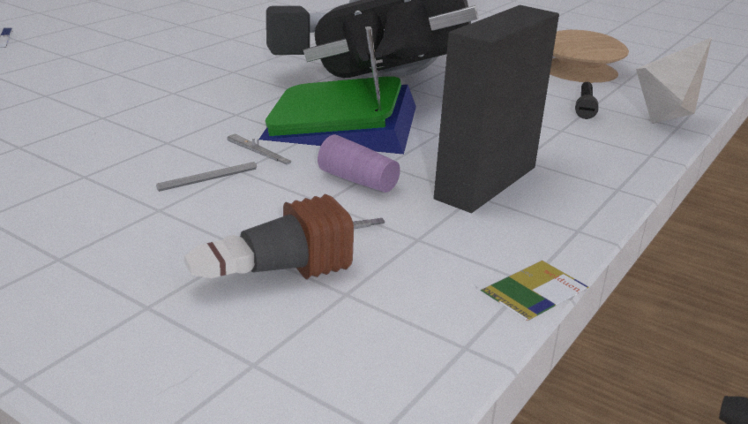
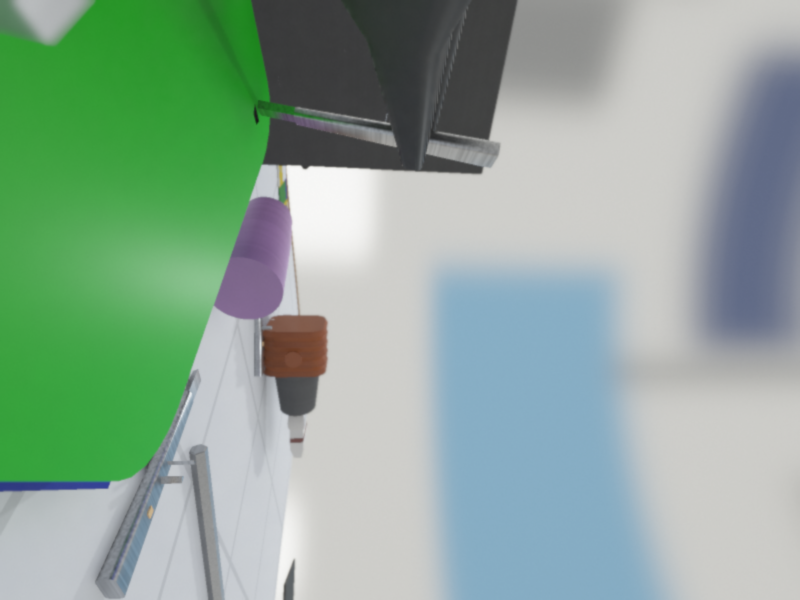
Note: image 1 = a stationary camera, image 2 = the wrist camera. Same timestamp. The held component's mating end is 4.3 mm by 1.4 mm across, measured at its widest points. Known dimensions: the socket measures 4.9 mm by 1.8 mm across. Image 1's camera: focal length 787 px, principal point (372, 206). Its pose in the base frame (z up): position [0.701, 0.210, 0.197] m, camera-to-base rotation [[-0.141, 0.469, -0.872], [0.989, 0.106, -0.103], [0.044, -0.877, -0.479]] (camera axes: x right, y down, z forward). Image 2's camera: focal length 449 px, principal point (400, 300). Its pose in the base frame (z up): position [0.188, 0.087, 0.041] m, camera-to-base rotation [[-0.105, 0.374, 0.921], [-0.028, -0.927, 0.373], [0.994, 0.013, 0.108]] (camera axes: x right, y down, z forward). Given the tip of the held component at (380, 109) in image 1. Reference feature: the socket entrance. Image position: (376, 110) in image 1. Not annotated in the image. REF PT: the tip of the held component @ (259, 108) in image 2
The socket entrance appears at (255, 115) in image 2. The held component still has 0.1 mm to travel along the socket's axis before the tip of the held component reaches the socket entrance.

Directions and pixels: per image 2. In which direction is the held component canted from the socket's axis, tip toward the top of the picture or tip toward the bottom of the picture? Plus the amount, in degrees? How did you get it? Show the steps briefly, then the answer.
Tip at (259, 108)
30 mm back along its center line: (402, 137)
If it were straight, that would be at (402, 137)
The difference has a component of 0.0 px toward the bottom of the picture
At about 5.08 px/mm, that's 0.0 / 5.08 = 0.0 mm
Its back end leans asin(0.0 / 30) = 0° that way
=> 0°
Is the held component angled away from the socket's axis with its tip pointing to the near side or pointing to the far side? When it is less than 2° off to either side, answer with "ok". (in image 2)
ok
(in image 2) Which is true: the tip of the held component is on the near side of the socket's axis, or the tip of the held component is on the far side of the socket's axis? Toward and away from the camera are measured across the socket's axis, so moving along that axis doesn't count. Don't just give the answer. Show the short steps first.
Image 2: tip at (259, 108), socket at (255, 115)
Image 1: tip at (380, 109), socket at (376, 110)
Let g be the gap along the axis, d the offset away from image 2's camera, and s the offset downward in image 2
s ≈ -1.5 mm
In image 2 it looks 0.6 mm out along the axis: 0.95 g + 0.31 d = 0.6
In image 1 it looks -0.1 mm out along the axis: 0.94 g - 0.29 d - 0.18 s = -0.1
Solving: g = 0.1 mm, d = 1.6 mm
=> far side
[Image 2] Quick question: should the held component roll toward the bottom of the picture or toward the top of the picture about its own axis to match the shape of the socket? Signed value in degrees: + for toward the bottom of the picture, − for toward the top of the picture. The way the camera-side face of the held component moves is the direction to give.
-15
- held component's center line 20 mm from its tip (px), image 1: (375, 77)
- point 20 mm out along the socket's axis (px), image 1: (371, 78)
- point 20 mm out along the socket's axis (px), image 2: (352, 135)
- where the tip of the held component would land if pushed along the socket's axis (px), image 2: (259, 108)
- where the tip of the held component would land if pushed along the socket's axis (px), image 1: (380, 110)
